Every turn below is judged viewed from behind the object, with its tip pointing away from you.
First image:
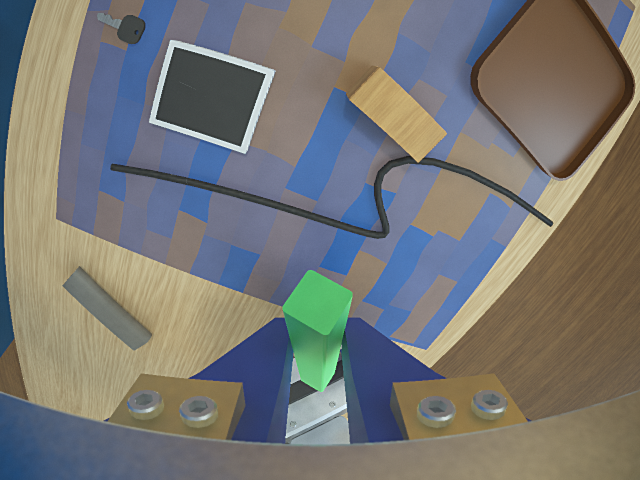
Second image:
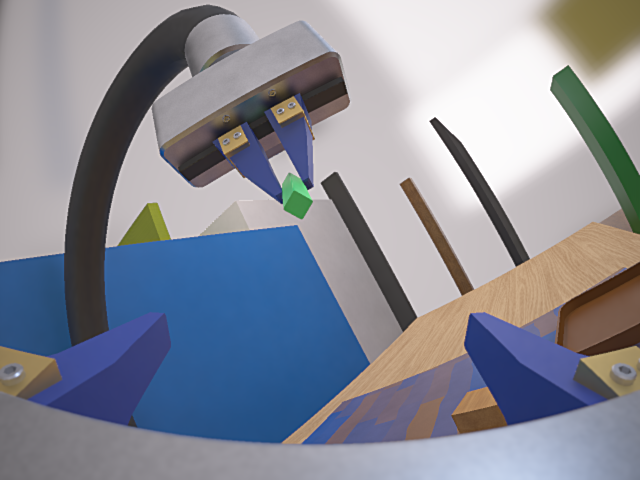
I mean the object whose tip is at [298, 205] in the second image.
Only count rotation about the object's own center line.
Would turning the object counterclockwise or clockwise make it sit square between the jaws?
counterclockwise

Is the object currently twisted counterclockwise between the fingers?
no
